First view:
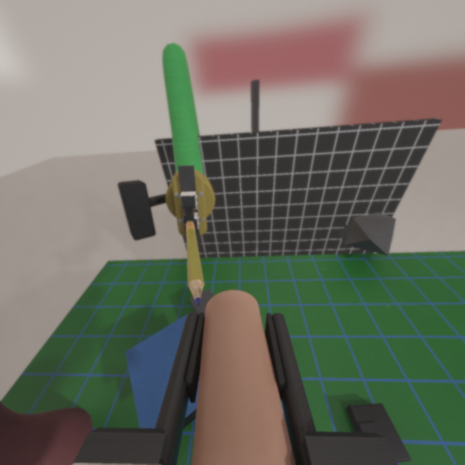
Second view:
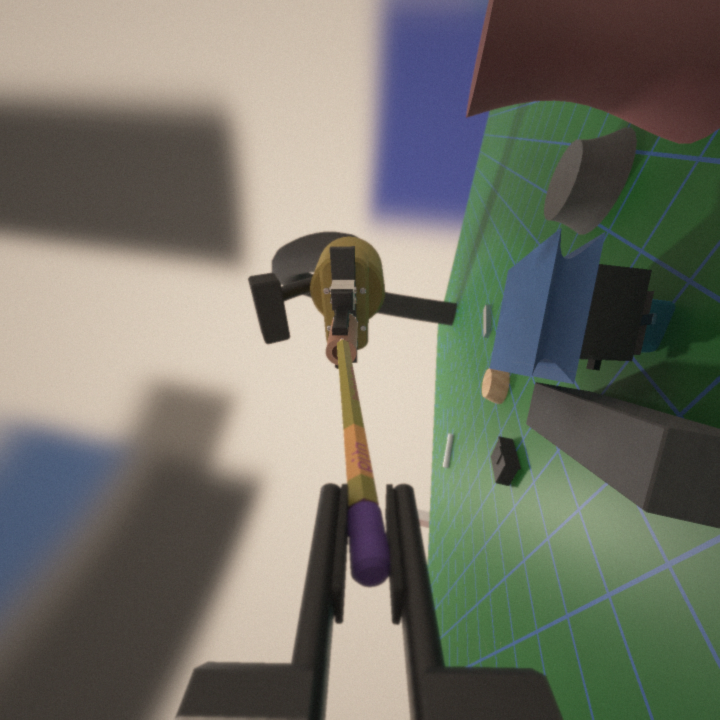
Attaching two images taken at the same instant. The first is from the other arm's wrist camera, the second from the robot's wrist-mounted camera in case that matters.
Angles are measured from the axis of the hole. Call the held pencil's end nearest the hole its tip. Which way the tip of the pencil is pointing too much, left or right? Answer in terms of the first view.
It points too much to the right.

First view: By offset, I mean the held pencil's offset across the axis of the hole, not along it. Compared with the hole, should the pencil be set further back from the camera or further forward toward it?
Further forward

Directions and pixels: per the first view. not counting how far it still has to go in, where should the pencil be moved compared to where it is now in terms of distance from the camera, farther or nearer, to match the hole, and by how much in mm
nearer, 3 mm

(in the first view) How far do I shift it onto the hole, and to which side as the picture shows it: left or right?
13 mm to the right

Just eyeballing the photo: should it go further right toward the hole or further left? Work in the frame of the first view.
It should go further right.

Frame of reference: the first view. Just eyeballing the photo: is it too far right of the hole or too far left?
It's too far left.

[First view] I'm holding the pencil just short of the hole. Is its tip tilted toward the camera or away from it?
Toward the camera.

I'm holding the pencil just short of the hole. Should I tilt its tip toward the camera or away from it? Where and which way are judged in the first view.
Away from the camera.
